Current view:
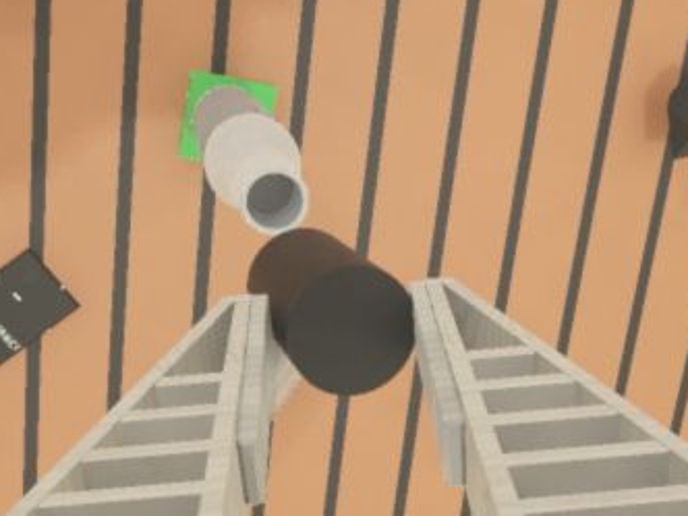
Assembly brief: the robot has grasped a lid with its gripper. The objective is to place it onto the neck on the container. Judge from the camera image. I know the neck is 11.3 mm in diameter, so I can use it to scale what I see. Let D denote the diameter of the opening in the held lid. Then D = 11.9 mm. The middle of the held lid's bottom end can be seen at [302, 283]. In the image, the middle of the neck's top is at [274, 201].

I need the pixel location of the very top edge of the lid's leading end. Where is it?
[300, 227]
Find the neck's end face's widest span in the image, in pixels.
70
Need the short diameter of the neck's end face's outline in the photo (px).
68
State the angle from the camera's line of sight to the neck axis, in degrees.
13
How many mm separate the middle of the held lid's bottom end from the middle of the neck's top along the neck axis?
Hard to tell when looking along the axis: probably 24 to 41 mm. A look from the side would help.
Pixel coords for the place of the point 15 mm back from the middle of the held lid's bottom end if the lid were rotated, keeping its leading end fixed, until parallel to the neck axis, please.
[319, 316]
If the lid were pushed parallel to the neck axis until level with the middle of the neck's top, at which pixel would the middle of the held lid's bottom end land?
[276, 233]
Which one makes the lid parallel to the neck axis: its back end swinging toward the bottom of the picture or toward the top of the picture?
Down
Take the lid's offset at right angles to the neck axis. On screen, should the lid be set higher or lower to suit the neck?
higher
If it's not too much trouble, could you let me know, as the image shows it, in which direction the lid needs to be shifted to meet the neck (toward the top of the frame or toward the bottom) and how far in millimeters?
Toward the top of the frame, 5.4 mm
